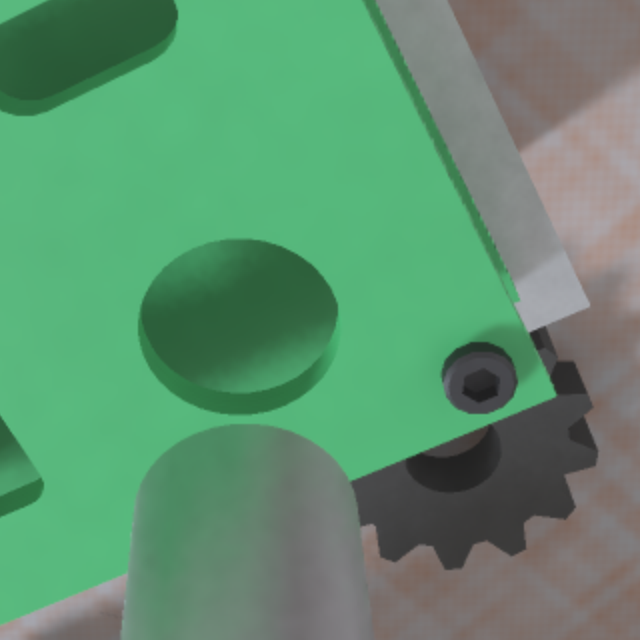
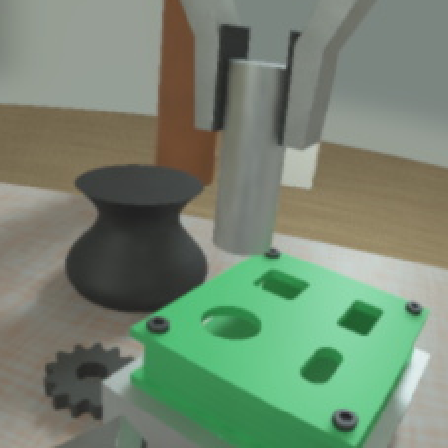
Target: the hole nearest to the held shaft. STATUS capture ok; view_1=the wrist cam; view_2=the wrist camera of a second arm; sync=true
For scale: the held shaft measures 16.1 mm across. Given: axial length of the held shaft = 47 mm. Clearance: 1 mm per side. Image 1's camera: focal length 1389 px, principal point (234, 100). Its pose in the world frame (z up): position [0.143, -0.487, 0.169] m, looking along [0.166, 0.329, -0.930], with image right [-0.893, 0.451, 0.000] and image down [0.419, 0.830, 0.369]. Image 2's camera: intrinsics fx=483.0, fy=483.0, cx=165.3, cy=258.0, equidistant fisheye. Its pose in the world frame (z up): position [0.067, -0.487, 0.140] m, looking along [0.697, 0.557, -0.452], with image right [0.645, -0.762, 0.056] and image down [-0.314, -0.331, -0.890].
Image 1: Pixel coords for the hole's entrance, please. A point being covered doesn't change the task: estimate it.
(239, 329)

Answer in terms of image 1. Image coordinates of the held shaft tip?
(245, 517)

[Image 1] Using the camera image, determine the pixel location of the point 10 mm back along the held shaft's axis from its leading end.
(246, 617)

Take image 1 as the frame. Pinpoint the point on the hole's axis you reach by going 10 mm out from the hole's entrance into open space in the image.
(239, 392)

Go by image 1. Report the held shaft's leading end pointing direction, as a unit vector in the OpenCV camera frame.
[0.00, -0.37, 0.93]

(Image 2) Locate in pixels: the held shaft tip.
(242, 242)

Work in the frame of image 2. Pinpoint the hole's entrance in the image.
(231, 322)

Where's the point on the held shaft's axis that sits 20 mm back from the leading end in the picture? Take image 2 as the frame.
(251, 171)

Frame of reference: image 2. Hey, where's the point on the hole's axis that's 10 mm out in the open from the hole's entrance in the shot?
(235, 293)

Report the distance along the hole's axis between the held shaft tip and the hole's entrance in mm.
26 mm

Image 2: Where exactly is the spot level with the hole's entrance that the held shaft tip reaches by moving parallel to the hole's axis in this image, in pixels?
(230, 322)

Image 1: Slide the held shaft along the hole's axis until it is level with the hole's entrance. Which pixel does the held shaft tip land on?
(243, 328)

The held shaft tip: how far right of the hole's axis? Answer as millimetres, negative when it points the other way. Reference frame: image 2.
0

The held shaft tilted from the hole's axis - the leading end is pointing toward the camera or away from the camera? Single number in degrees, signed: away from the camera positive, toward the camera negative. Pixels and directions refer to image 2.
0

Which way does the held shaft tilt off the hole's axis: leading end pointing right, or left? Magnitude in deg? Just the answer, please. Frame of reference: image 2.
0°
